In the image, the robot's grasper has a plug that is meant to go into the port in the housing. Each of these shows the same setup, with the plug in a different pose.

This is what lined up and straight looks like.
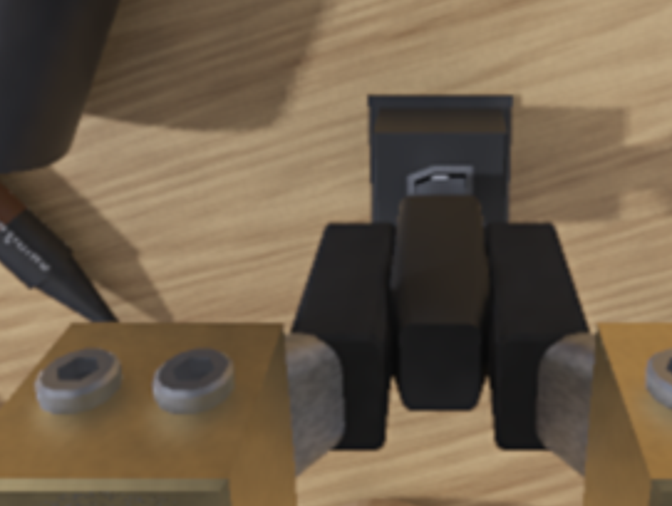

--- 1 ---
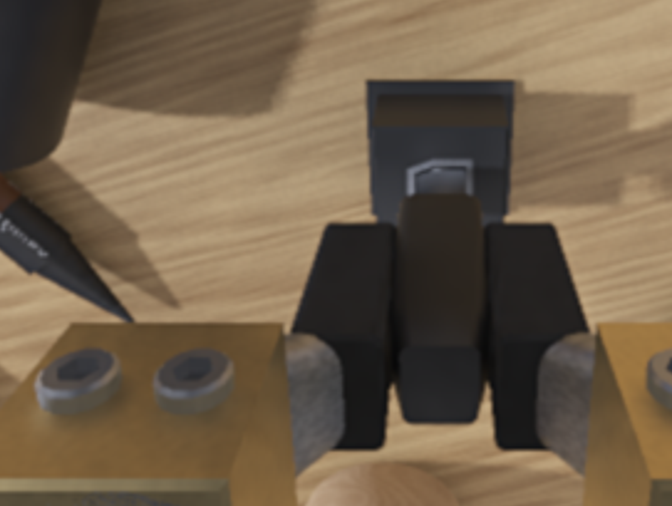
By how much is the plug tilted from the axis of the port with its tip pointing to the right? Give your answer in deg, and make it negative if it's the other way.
0
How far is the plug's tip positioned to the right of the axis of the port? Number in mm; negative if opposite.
0.0
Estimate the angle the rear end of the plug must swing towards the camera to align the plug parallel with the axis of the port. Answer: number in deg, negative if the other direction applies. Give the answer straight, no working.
0
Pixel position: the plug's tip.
(440, 192)
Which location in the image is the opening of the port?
(440, 190)
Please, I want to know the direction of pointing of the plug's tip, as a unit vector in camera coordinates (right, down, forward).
[0.00, -0.40, 0.92]

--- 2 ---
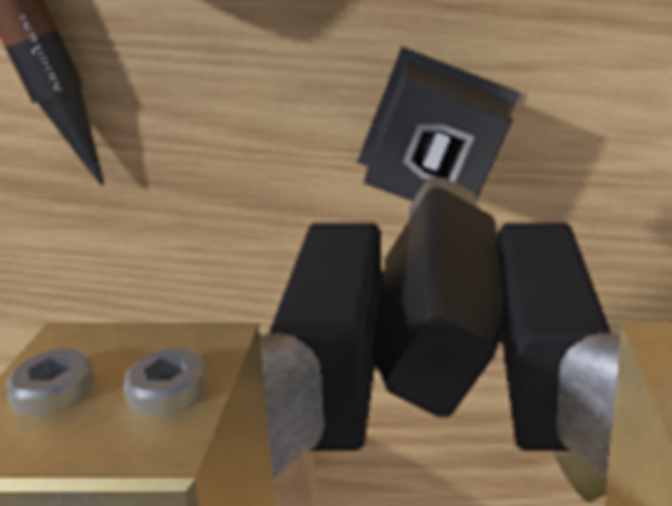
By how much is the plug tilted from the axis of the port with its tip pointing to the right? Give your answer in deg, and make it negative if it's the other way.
0
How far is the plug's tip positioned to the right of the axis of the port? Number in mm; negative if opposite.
0.6
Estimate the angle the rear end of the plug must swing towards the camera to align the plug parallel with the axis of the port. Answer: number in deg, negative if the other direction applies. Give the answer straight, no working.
0
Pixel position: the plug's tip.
(440, 202)
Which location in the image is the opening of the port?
(436, 153)
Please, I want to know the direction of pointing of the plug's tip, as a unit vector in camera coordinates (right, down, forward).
[0.00, -0.31, 0.95]

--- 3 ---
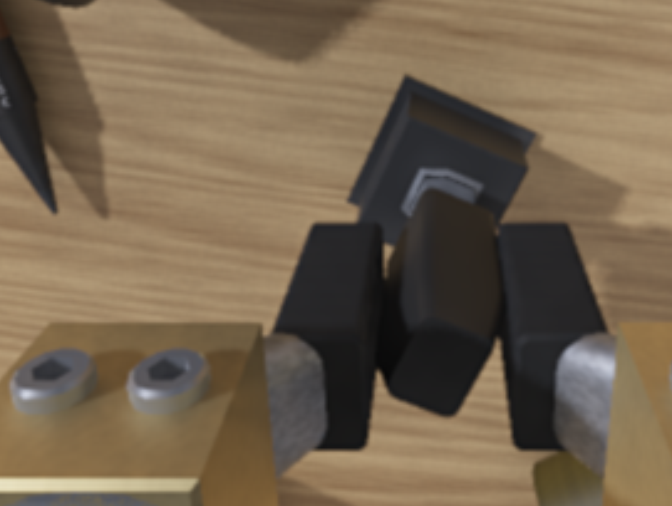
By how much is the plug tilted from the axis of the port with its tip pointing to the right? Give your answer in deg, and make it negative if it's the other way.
0
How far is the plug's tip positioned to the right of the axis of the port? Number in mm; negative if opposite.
0.0
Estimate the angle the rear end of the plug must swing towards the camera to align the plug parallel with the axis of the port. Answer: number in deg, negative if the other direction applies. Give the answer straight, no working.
0
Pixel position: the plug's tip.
(440, 202)
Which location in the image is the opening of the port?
(439, 201)
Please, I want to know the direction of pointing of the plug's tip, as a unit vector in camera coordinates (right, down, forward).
[0.00, -0.31, 0.95]

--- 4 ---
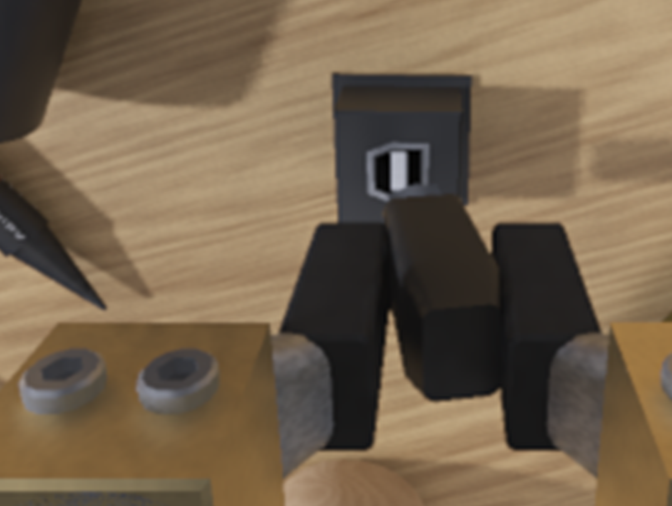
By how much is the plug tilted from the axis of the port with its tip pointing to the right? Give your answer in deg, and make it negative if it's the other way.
-9
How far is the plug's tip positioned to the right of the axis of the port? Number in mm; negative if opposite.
2.8
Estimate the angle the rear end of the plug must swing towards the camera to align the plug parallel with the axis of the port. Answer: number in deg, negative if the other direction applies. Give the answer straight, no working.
-7
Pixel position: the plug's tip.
(412, 210)
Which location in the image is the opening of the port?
(398, 173)
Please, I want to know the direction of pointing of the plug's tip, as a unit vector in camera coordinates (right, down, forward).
[-0.16, -0.24, 0.96]

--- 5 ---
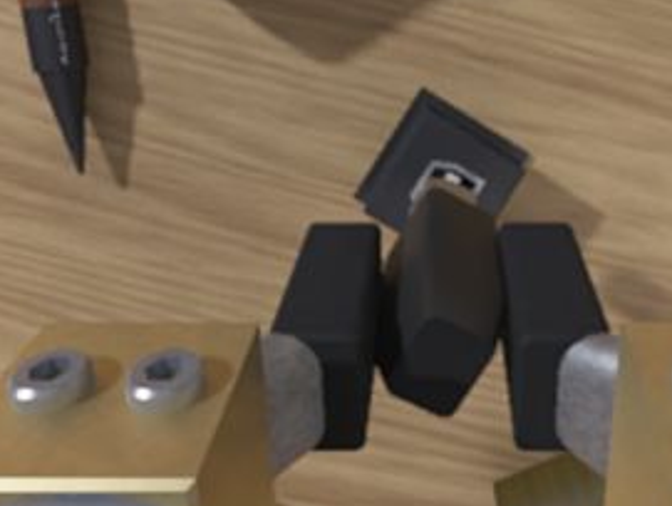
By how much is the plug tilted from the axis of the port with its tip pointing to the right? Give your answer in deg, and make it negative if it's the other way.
3
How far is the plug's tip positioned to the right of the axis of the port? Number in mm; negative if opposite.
-1.5
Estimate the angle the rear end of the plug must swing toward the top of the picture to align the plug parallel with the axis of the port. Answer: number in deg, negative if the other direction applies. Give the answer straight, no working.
10
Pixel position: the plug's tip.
(440, 202)
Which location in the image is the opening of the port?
(445, 192)
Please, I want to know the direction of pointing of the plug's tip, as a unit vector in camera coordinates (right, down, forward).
[0.00, -0.31, 0.95]

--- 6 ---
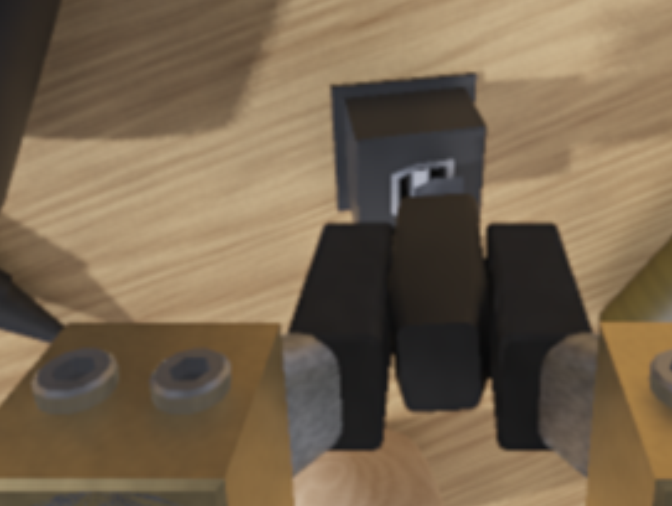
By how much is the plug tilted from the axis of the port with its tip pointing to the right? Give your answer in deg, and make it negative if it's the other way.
9
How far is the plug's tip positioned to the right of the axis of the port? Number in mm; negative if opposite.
1.9
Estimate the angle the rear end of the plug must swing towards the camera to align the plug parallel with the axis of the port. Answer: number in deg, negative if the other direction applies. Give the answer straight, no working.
-17
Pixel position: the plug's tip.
(440, 202)
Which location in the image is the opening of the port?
(422, 191)
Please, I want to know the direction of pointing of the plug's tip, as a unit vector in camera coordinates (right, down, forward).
[0.00, -0.31, 0.95]
